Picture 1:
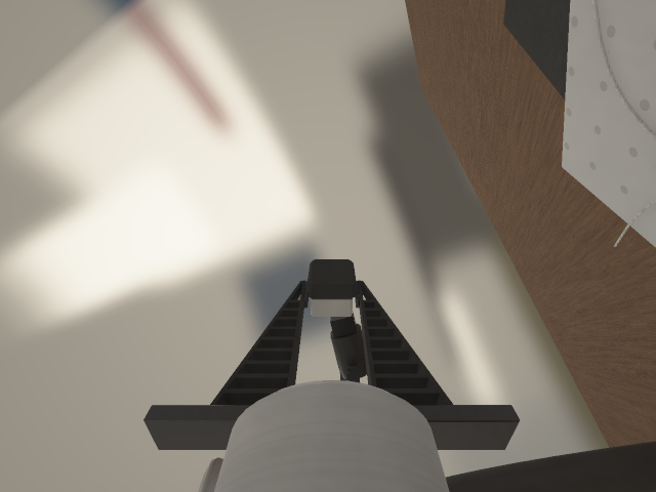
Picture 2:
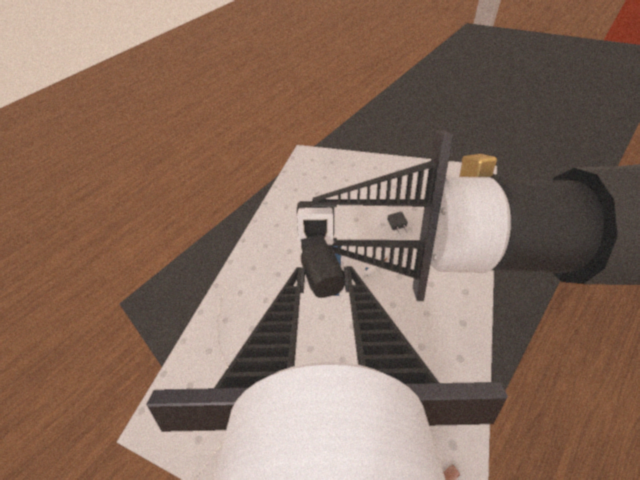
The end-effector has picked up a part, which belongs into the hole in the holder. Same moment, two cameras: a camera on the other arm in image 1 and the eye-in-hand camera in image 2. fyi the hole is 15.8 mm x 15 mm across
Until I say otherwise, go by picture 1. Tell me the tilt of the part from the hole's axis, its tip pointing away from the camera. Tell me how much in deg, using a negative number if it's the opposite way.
17

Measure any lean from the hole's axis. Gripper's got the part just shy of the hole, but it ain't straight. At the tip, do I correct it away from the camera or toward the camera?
Toward

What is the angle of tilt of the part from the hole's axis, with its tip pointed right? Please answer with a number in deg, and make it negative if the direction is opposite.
-14

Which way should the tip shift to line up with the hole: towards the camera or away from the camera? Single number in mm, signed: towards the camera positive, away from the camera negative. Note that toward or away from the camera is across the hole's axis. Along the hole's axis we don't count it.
2.7

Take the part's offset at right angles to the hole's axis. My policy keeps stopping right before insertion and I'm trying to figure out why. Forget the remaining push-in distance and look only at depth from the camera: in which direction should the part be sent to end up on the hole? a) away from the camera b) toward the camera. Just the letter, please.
b

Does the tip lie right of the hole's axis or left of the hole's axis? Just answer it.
right

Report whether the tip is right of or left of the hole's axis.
right

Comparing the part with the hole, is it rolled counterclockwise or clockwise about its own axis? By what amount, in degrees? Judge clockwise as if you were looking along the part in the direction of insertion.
0 deg
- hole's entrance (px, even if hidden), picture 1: (331, 304)
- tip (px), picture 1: (341, 314)
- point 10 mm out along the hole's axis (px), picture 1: (331, 317)
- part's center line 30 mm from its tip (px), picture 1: (352, 359)
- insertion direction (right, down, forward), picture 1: [0.00, -0.92, -0.39]
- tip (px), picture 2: (311, 244)
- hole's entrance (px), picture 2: (315, 229)
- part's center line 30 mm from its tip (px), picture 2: (325, 277)
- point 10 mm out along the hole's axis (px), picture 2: (315, 236)
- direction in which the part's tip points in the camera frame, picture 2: [-0.30, -0.63, 0.72]
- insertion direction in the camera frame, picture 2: [-0.01, -0.45, 0.89]
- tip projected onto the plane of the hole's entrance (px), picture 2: (312, 237)
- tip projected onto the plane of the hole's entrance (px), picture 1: (341, 301)
